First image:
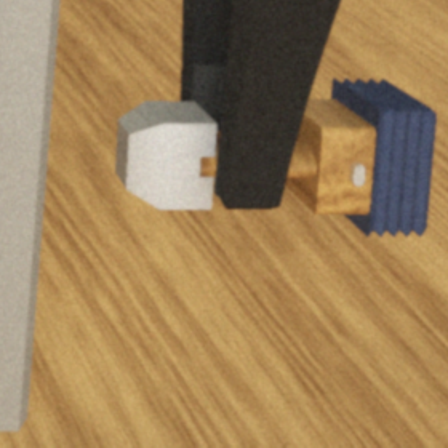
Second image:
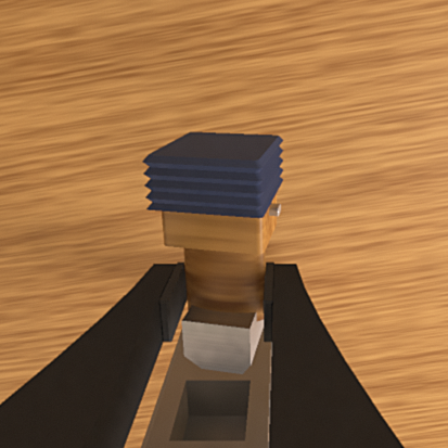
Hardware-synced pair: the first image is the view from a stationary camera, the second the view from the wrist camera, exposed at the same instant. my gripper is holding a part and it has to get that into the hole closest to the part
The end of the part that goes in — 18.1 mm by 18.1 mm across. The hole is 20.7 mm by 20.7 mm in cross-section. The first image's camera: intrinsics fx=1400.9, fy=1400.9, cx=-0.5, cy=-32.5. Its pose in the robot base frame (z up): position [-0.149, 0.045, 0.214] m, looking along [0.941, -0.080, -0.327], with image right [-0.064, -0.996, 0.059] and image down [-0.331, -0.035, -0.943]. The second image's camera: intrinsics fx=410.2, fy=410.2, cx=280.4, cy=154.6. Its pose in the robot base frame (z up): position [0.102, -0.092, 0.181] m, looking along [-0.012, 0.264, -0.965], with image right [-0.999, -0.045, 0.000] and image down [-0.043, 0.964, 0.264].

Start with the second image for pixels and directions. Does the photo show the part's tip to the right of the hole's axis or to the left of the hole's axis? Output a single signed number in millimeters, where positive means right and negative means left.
5.0

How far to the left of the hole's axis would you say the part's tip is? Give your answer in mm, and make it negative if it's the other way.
-5.0

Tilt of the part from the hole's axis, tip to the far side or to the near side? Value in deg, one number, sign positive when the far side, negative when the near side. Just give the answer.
0

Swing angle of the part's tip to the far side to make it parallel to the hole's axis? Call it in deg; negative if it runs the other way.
0

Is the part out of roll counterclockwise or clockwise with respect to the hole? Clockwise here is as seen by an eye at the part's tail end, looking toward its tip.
clockwise

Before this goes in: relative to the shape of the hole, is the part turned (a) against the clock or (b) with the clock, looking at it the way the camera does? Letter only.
b

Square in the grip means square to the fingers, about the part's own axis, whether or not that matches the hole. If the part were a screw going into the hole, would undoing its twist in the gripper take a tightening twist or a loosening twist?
It would take a loosening twist of 10 degrees.

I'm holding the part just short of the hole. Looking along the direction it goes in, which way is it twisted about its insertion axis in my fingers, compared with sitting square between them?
Clockwise

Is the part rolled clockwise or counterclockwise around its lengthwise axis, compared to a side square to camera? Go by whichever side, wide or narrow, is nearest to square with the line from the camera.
clockwise
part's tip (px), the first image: (121, 153)
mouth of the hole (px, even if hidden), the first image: (35, 139)
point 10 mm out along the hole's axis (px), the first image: (82, 139)
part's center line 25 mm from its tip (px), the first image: (237, 154)
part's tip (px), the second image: (228, 356)
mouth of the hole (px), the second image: (213, 408)
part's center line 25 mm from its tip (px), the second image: (225, 278)
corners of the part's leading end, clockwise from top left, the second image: (215, 339), (252, 344), (242, 374), (201, 368)
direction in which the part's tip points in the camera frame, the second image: [0.00, 0.96, 0.26]
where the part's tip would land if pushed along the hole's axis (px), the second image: (230, 405)
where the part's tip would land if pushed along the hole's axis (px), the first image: (38, 153)

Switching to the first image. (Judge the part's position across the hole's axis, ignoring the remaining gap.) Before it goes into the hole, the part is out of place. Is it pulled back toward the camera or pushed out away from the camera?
Pulled back

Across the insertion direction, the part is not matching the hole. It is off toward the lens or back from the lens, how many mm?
Toward the lens, 4.1 mm.
